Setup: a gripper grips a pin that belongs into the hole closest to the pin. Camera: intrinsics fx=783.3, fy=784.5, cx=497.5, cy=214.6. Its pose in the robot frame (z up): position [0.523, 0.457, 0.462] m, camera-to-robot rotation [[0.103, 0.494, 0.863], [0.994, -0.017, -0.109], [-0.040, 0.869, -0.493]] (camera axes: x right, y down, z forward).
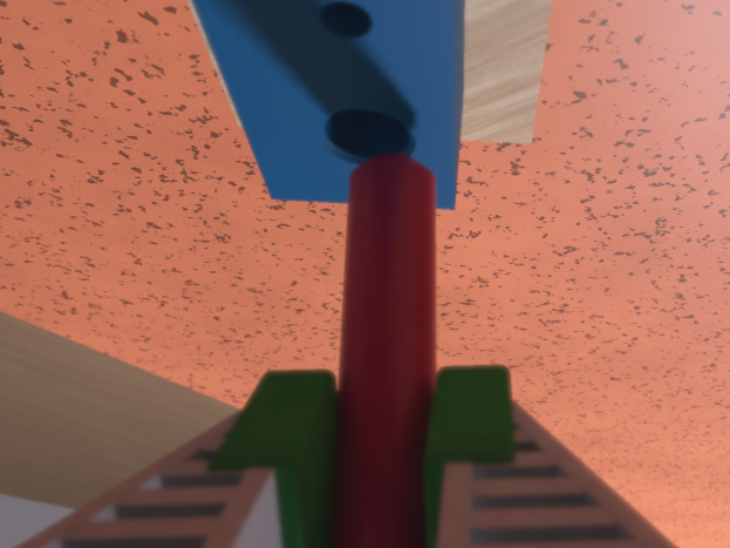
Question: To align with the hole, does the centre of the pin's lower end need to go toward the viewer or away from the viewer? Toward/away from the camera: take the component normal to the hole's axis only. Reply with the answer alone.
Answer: Away
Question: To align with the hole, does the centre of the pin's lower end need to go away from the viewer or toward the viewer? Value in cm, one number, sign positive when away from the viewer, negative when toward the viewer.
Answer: +0.1
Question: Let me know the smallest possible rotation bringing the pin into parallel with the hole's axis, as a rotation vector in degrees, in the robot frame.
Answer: [4, -2, 0]
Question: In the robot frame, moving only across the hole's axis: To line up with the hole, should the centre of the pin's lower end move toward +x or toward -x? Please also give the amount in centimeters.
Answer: 0.0 cm
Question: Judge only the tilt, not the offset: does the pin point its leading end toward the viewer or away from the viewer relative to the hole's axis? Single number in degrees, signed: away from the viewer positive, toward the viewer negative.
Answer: -1
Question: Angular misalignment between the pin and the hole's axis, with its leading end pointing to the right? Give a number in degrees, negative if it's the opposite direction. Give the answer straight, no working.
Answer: -5
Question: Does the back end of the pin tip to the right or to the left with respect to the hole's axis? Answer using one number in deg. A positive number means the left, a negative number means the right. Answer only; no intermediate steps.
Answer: -5
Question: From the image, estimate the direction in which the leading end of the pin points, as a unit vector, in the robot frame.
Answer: [-0.04, -0.08, -1.00]
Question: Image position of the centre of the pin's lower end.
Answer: (393, 167)
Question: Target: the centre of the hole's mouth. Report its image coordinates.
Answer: (366, 139)
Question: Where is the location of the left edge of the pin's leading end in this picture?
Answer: (365, 166)
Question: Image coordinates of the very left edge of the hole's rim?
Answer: (323, 133)
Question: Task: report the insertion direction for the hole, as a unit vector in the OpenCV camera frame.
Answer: [0.04, -0.87, 0.49]
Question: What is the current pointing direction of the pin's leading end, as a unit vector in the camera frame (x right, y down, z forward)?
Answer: [-0.04, -0.89, 0.46]
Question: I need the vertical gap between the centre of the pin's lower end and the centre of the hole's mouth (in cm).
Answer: 0.4 cm
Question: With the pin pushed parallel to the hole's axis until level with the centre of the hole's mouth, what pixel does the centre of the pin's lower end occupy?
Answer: (396, 140)
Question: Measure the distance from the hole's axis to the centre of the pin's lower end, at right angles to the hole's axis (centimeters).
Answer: 0.4 cm
